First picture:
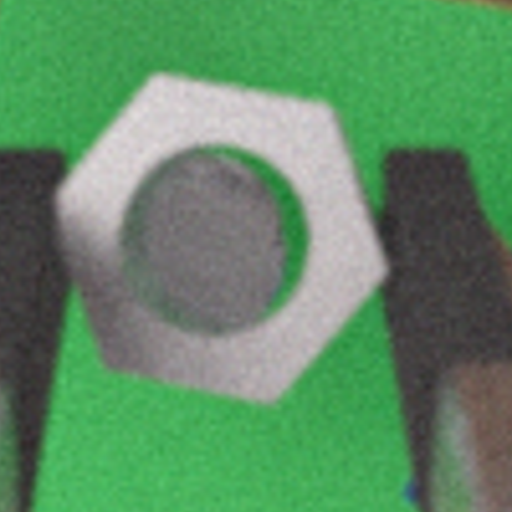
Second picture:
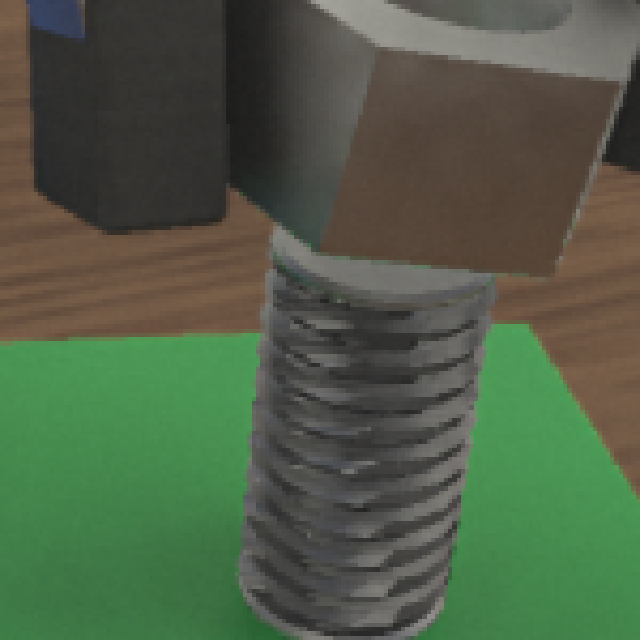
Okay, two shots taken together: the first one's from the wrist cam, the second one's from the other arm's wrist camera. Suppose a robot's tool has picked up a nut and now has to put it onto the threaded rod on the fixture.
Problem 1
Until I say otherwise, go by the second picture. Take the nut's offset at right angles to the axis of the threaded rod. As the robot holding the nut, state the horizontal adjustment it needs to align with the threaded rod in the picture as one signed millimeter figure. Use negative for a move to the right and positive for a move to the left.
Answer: -0.8 mm
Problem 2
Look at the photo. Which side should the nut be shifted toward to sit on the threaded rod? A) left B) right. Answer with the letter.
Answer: B
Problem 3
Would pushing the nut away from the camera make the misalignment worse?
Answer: No
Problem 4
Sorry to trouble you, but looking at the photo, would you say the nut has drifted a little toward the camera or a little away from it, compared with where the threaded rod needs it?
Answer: toward
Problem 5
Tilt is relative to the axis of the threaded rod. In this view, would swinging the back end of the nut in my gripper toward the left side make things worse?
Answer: No
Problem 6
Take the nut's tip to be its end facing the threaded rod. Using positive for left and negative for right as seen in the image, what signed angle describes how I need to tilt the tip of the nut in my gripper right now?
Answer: -9°
